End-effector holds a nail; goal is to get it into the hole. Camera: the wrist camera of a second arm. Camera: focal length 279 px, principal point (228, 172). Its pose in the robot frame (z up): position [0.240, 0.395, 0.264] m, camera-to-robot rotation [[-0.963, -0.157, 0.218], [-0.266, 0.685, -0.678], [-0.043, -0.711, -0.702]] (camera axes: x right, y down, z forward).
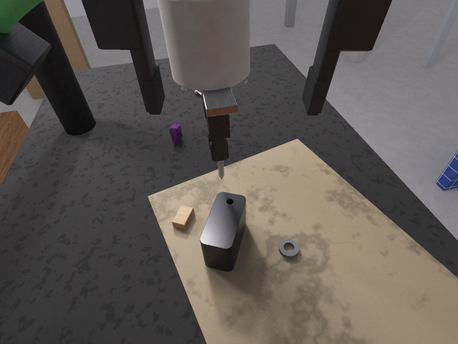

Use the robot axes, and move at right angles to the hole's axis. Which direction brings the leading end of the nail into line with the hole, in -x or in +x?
-x
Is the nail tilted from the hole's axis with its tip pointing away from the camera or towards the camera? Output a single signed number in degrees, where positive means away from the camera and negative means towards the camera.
9
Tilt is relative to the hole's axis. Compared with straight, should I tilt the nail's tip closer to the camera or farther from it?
Closer to the camera.
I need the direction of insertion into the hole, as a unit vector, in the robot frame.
[0.00, 0.00, -1.00]
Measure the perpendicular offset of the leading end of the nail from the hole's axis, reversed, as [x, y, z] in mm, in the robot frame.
[-13.1, 17.0, 0.0]
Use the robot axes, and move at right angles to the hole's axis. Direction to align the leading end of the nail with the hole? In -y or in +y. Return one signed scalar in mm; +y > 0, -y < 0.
17.0
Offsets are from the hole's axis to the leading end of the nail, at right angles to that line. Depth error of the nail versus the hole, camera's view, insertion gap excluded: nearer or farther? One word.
farther
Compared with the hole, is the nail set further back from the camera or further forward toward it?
Further back
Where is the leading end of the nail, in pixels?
(221, 179)
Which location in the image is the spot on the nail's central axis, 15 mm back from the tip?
(221, 170)
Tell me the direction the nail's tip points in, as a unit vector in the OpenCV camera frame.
[0.01, 0.60, 0.80]
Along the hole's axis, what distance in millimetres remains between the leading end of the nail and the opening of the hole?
12.1 mm
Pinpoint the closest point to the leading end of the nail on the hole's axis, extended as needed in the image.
(229, 193)
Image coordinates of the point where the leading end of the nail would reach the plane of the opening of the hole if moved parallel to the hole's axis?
(222, 187)
